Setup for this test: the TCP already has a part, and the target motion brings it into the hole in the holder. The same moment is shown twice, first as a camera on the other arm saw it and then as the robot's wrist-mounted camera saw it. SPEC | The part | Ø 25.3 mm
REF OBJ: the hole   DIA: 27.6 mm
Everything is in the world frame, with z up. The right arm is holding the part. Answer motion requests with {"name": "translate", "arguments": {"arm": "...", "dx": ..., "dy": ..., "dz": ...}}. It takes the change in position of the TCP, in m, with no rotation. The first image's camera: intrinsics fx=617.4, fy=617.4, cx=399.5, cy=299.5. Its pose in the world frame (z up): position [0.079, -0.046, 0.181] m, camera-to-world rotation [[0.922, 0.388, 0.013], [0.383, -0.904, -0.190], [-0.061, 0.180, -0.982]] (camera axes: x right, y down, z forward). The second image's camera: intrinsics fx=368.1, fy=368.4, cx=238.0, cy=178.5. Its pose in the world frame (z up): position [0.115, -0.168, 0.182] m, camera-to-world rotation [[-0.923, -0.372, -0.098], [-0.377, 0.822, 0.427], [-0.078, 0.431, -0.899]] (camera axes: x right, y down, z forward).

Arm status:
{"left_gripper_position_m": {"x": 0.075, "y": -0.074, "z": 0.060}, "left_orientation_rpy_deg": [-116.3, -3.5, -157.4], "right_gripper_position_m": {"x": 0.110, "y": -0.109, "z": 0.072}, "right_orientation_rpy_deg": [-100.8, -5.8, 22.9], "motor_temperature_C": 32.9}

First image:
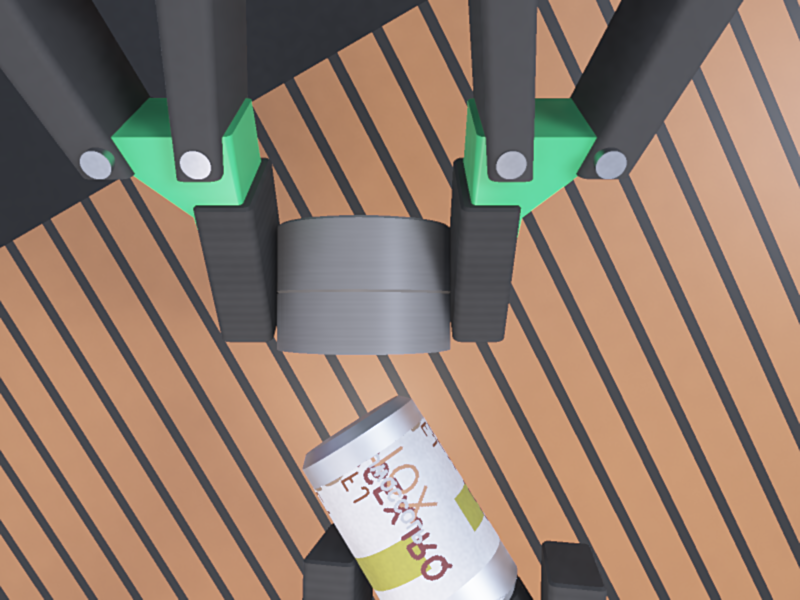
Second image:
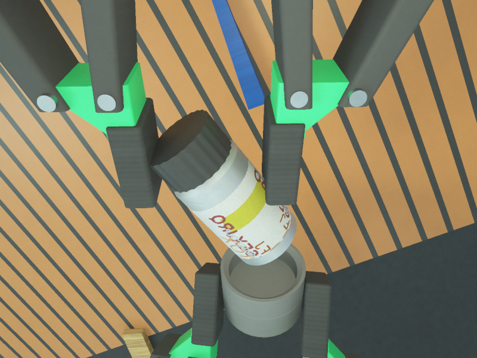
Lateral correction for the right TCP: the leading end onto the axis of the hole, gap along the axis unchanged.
{"name": "translate", "arguments": {"arm": "right", "dx": 0.002, "dy": 0.001, "dz": 0.000}}
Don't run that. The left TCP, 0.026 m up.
{"name": "translate", "arguments": {"arm": "left", "dx": 0.000, "dy": 0.000, "dz": 0.026}}
